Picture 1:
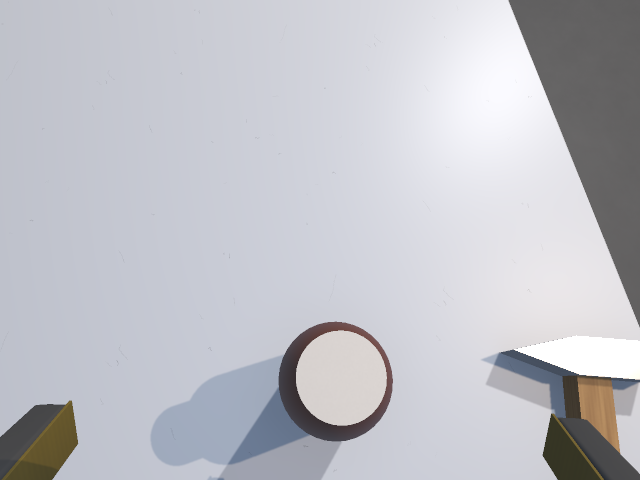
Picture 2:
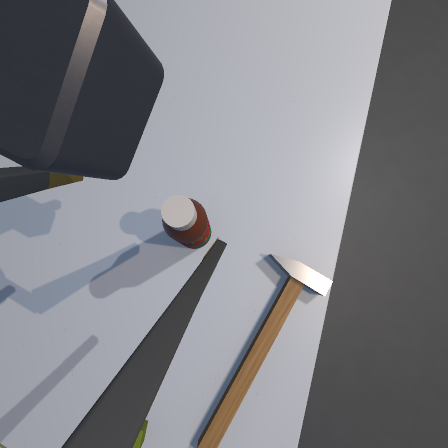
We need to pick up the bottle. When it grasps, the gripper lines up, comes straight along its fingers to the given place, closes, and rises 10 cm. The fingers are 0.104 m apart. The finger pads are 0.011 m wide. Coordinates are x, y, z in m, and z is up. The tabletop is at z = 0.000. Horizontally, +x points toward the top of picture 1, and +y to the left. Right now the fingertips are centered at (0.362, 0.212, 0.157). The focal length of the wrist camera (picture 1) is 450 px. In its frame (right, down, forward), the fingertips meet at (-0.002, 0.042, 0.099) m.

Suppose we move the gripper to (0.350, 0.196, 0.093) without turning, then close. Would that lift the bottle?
No.

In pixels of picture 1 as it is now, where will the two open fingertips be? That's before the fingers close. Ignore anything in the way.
(209, 446) and (509, 453)

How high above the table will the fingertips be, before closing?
0.093 m

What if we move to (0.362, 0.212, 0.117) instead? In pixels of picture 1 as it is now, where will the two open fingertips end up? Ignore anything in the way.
(140, 413) and (483, 422)
